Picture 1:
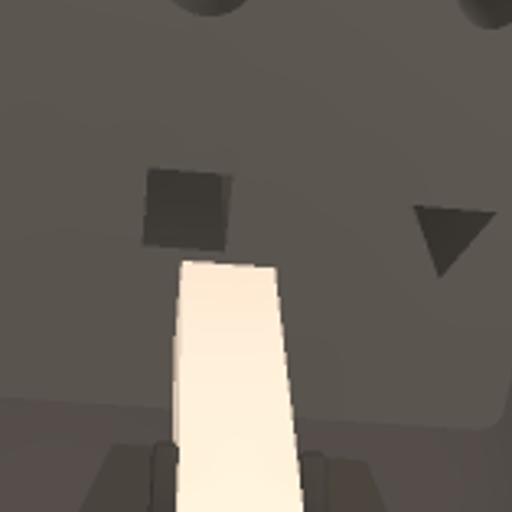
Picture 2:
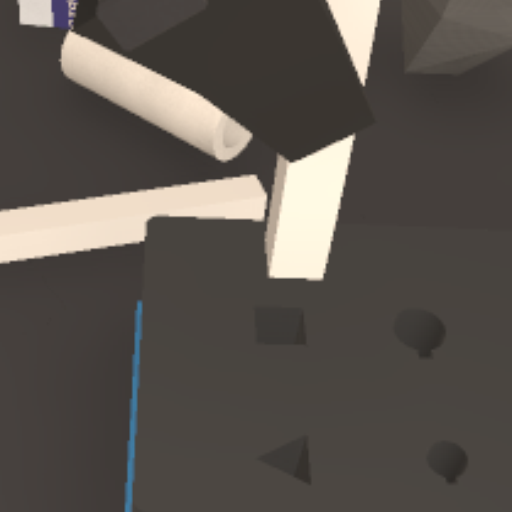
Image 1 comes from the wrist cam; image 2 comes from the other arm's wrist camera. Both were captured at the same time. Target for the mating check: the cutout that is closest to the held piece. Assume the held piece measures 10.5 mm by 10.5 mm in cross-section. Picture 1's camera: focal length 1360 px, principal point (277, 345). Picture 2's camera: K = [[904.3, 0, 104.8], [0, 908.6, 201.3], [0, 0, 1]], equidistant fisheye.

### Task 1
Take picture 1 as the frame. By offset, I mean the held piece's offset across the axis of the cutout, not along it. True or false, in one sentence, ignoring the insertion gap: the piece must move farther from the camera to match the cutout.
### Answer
False, it must not move farther from the camera.
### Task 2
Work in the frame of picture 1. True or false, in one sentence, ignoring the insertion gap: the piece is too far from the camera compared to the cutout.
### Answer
True, it is too far from the camera.
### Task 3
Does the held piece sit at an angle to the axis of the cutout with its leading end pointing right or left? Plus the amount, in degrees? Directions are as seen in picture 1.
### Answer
0°
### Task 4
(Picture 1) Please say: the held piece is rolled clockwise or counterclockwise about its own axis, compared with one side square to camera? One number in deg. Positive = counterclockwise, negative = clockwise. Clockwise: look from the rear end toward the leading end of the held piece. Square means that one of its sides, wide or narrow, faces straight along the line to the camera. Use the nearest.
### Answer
-8
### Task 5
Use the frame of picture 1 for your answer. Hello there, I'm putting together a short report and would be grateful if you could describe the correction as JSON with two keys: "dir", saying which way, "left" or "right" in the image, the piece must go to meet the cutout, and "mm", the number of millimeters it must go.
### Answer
{"dir": "left", "mm": 4}
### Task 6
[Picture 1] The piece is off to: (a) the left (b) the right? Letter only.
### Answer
b
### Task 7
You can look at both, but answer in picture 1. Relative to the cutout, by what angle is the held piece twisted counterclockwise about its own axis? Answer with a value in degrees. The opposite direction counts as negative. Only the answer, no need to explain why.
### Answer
0
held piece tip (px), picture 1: (224, 305)
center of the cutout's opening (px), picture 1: (187, 210)
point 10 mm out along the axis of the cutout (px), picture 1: (186, 243)
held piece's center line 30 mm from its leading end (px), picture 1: (230, 450)
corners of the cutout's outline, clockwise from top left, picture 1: (147, 167), (233, 175), (224, 252), (141, 245)
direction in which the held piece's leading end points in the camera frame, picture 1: [-0.05, -0.48, 0.87]
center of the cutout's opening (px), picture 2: (280, 325)
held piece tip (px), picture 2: (293, 259)
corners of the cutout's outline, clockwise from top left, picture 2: (253, 306), (302, 307), (306, 345), (256, 343)
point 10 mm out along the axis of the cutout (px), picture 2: (286, 293)
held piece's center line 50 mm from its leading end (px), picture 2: (333, 32)
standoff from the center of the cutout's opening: 2.4 cm
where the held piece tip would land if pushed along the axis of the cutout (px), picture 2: (276, 340)
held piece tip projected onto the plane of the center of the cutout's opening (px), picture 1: (220, 220)
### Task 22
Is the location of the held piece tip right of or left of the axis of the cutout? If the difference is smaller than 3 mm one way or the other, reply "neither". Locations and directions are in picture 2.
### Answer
neither
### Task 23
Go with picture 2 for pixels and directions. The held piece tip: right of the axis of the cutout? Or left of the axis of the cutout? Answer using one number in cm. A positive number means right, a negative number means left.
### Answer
0.0
